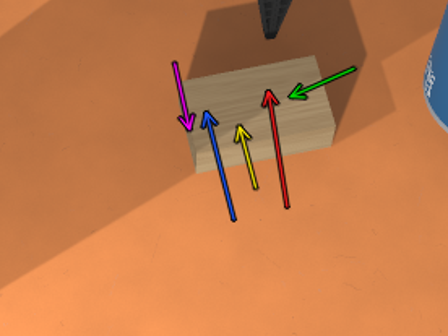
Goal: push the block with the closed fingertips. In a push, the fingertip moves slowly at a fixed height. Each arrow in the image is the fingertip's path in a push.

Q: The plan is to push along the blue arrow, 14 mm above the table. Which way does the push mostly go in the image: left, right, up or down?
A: up

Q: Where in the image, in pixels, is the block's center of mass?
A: [255, 114]

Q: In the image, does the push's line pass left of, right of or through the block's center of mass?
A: Left of it

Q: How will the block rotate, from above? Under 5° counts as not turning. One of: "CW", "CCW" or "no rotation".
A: CW
